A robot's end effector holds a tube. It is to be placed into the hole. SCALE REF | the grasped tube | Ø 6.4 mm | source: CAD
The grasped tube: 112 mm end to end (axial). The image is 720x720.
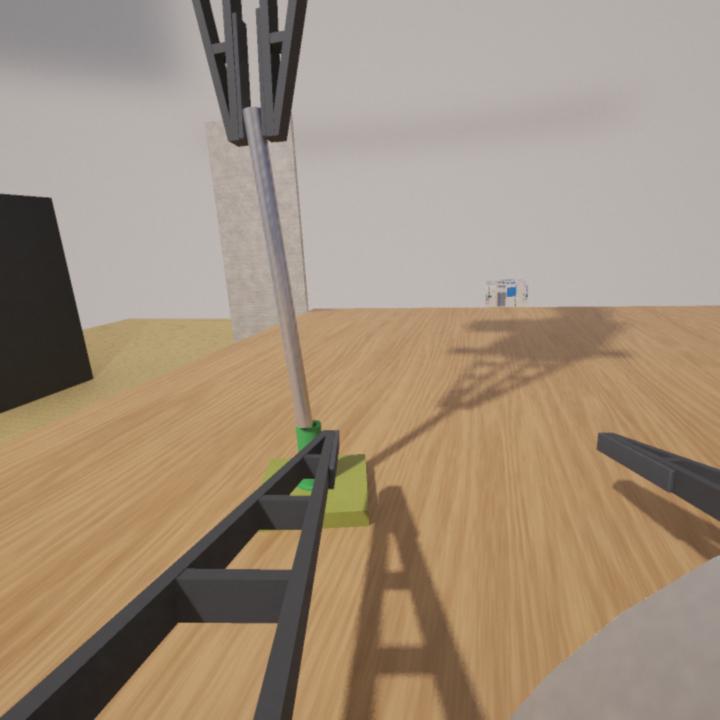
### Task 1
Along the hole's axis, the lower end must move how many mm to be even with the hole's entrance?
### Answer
1.7 mm
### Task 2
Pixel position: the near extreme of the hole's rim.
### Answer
(308,427)
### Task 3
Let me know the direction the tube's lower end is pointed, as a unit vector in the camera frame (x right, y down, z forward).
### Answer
[0.12, 0.95, 0.28]
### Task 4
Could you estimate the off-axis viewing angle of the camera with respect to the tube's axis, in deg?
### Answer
66.8
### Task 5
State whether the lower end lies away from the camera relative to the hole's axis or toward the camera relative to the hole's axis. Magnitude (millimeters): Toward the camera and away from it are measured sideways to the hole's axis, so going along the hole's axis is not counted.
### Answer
3.6 mm toward
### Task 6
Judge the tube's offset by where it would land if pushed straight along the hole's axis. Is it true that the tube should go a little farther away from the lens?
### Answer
Yes
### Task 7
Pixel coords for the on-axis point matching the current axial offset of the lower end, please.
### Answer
(308,420)
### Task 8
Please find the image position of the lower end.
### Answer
(304,424)
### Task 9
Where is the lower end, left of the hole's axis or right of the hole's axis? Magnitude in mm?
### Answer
1.4 mm left
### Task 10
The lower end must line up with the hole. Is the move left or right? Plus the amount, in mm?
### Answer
1.4 mm right
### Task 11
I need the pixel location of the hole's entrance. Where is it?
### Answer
(308,424)
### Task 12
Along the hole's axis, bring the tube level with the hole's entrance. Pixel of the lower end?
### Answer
(305,428)
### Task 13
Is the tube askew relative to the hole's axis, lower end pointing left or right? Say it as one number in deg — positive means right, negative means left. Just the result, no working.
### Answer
3.7
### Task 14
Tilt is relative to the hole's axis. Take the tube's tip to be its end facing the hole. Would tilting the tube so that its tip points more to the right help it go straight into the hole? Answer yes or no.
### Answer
no
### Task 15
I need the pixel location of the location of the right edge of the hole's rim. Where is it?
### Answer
(316,423)
